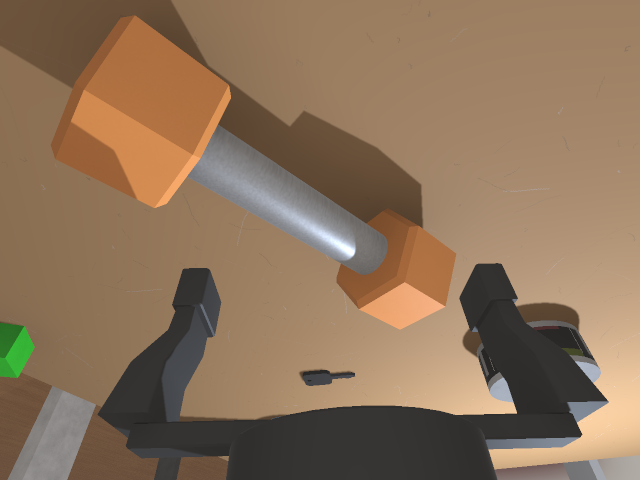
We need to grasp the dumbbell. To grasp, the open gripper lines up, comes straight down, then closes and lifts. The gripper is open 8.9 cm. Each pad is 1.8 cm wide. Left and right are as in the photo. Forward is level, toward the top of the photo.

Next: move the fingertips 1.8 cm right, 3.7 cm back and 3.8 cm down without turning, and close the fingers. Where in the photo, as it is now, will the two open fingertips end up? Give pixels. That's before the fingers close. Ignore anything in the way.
(280, 266) and (456, 264)

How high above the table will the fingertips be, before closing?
3.6 cm

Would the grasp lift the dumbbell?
No.

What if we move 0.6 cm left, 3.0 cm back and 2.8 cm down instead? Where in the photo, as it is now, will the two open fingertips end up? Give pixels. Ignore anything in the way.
(227, 276) and (416, 273)

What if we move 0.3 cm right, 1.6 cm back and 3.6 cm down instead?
(244, 242) and (439, 239)
